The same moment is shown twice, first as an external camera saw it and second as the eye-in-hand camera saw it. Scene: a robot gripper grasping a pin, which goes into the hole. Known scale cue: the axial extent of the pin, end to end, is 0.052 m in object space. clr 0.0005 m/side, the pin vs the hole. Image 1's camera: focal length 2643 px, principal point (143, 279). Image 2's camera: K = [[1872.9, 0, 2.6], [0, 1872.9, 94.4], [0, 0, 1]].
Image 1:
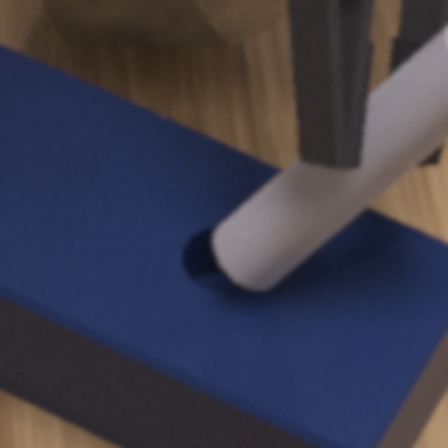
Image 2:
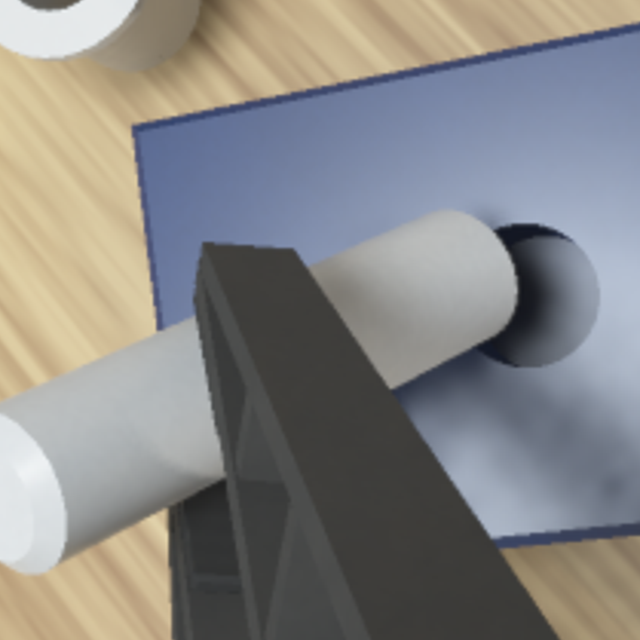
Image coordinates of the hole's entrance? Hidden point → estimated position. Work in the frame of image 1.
(223, 259)

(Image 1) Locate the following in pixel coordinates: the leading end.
(239, 261)

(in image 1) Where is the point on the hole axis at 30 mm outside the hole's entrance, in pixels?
(237, 120)

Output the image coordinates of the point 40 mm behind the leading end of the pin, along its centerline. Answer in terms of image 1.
(425, 102)

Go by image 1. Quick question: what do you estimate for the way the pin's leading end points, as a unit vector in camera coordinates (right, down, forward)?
[-0.58, 0.51, 0.63]

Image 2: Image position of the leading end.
(468, 270)

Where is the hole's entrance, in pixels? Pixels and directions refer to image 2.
(524, 295)

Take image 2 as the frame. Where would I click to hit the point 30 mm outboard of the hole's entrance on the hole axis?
(449, 263)

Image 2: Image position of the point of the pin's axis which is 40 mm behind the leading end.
(123, 436)

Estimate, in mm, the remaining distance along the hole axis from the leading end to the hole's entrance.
4.3 mm

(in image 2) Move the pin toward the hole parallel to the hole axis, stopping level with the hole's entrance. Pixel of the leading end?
(478, 274)

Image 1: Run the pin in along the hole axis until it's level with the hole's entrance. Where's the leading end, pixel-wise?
(237, 280)

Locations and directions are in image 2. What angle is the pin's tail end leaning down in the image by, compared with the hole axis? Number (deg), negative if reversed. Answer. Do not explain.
20

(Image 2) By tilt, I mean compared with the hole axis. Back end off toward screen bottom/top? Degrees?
Toward screen bottom, 20°

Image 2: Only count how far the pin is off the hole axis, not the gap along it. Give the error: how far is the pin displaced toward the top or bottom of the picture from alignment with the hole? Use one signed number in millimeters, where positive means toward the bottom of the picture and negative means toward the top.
-1.8 mm

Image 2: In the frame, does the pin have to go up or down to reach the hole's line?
It has to go down in the frame.

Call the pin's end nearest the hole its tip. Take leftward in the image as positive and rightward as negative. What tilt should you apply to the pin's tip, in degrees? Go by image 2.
26°

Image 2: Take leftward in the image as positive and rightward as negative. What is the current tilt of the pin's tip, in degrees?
-26°

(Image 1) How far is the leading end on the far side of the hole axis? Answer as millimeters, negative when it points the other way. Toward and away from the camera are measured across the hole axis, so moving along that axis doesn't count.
-3.4

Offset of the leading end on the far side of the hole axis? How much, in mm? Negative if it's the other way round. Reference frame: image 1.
-3.4

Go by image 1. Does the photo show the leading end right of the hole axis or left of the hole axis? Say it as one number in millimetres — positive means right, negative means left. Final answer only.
2.3

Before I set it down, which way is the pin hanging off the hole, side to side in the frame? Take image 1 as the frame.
Right
